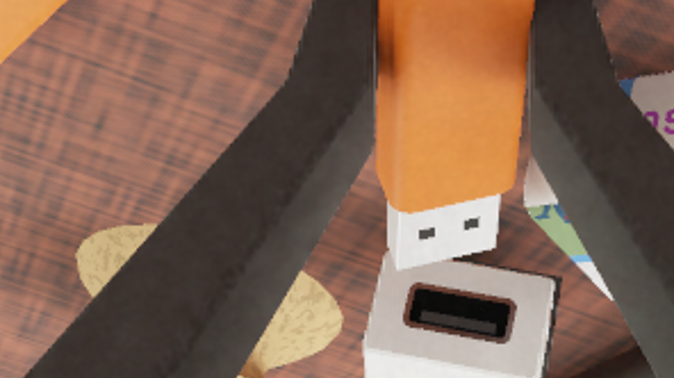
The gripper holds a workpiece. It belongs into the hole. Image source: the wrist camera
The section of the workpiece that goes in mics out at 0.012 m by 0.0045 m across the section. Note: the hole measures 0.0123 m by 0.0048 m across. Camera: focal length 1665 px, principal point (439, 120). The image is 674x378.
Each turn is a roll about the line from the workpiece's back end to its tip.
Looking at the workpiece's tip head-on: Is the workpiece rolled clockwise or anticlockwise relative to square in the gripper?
clockwise

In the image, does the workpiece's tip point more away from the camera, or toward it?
away
